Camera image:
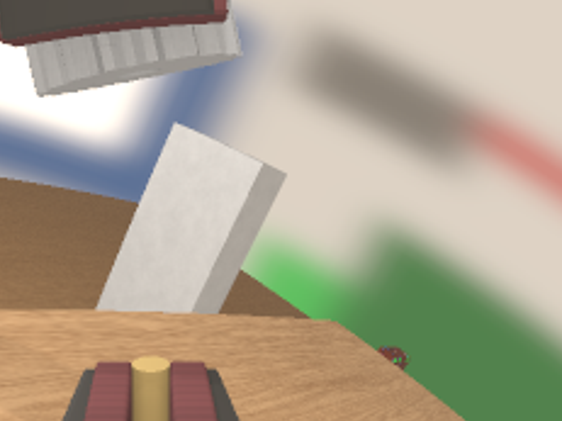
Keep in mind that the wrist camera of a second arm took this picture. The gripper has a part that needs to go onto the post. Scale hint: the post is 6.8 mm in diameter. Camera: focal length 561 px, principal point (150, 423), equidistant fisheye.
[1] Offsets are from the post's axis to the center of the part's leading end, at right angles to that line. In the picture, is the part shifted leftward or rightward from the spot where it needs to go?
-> It's shifted leftward.

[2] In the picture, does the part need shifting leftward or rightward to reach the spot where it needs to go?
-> It needs shifting rightward.

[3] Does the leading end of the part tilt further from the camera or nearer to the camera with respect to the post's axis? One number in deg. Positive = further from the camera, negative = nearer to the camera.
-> 1

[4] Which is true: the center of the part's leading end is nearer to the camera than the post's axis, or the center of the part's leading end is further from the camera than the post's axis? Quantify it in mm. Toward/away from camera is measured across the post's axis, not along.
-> nearer, 3.2 mm

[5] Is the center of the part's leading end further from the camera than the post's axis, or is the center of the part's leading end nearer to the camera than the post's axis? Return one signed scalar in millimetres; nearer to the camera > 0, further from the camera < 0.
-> 3.2

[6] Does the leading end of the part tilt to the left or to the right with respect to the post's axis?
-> right
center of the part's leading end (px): (139, 73)
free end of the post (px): (150, 363)
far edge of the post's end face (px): (150, 356)
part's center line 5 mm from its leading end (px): (132, 42)
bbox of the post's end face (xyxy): [132, 356, 169, 371]
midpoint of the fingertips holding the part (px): (135, 46)
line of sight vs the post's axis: 65°
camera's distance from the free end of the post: 10.0 cm
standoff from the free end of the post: 49.5 mm
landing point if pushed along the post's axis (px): (140, 371)
